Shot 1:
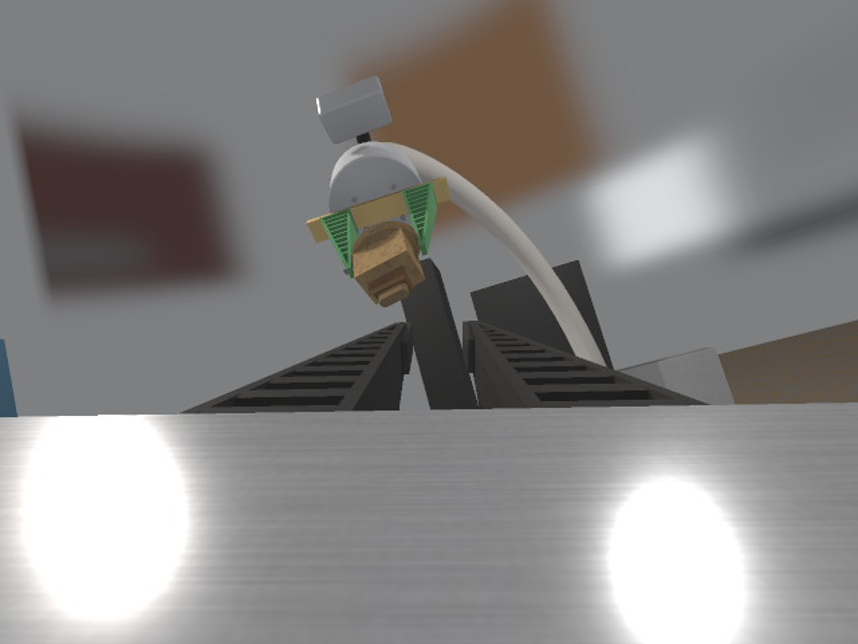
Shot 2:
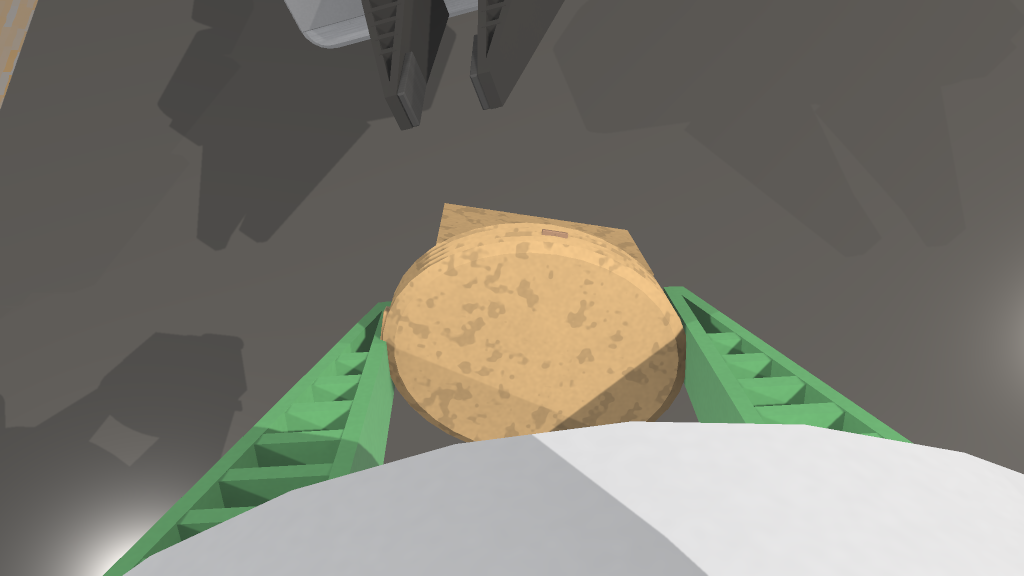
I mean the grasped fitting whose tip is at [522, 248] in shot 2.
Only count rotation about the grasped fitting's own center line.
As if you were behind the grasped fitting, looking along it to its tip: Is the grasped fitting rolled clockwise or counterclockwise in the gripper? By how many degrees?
12° clockwise

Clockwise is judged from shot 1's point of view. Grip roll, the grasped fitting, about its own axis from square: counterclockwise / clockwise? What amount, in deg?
12° counterclockwise

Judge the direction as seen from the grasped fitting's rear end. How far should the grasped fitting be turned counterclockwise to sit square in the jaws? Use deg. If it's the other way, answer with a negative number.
+12

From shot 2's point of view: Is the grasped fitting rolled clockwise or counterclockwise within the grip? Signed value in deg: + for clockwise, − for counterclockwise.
+12
